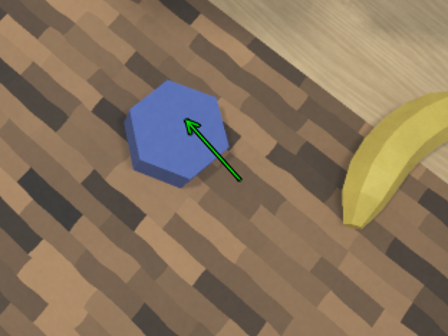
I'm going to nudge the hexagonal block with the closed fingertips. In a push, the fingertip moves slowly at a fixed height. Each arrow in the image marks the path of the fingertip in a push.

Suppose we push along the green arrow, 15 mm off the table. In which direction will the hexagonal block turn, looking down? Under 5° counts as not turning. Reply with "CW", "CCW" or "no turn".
CCW
